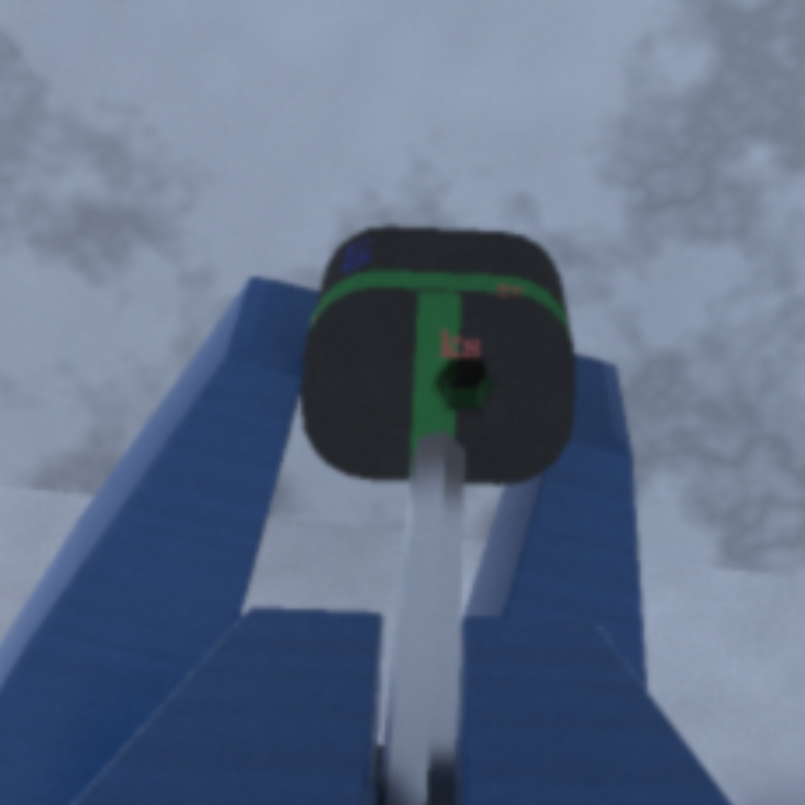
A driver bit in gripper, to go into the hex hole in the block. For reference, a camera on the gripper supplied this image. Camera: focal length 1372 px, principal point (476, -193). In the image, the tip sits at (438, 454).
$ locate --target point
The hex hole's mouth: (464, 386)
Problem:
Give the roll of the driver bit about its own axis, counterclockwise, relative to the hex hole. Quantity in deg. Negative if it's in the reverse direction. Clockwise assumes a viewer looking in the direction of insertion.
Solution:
+16
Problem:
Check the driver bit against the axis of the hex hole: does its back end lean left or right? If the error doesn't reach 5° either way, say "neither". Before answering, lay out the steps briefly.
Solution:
Tip at (438, 454)
30 mm back along its center line: (421, 719)
If it were straight, that would be at (429, 719)
The difference has a component of 7.7 px left
At about 17.37 px/mm, that's 7.7 / 17.37 = 0.4 mm
Its back end leans asin(0.4 / 30) = 1° that way, so its tip points right
So: neither
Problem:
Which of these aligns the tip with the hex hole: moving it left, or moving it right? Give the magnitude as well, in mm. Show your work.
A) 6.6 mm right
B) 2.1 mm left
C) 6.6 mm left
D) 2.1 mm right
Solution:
Tip at (438, 454), hex hole at (464, 386)
Gap along the axis ≈ 9.4 mm
Pushed straight in, it lands at (440, 399)
Its miss has a component of 23.9 px left
Scale that way ≈ 11.59 px/mm
Offset = 23.9 / 11.59 = 2.1 mm
So: D
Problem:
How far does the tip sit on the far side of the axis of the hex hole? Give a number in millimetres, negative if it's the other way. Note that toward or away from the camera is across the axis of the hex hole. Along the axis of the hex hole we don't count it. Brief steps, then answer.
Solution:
Tip at (438, 454), hex hole at (464, 386)
Gap along the axis ≈ 9.4 mm
Pushed straight in, it lands at (440, 399)
Its miss has a component of 12.7 px to the far side
Scale that way ≈ 11.39 px/mm
Offset = 12.7 / 11.39 = 1.1 mm
So: +1.1
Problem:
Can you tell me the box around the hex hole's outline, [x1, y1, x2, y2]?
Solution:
[436, 361, 492, 412]
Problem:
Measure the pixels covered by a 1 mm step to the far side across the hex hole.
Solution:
11.4
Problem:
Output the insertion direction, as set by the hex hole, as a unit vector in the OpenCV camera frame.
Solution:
[-0.01, -0.04, 1.00]
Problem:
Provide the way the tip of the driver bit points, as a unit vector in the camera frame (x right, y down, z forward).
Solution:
[0.01, -0.04, 1.00]
